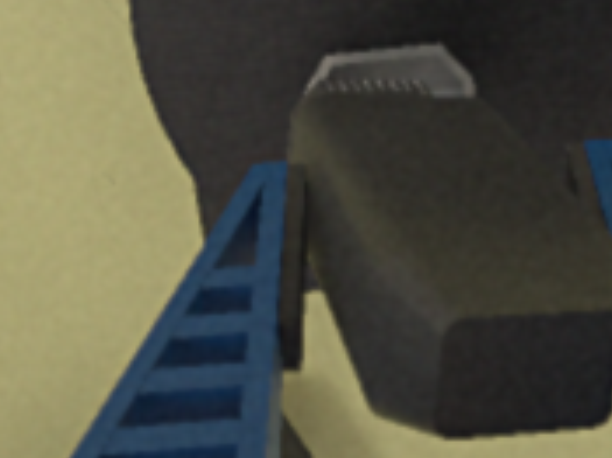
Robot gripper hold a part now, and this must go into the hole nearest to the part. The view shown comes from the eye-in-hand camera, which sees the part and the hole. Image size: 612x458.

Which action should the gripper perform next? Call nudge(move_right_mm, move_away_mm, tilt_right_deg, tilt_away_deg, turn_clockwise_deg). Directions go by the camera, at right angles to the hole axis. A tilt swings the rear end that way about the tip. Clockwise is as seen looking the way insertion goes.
nudge(1.8, -0.8, -19, 9, -14)

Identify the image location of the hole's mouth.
(389, 96)

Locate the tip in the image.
(365, 117)

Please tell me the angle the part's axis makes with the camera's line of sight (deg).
24°

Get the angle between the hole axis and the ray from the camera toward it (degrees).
24°

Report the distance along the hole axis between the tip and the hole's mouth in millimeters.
5 mm

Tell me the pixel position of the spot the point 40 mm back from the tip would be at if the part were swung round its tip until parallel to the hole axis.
(294, 349)

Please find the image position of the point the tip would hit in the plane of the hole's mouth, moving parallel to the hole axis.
(371, 98)
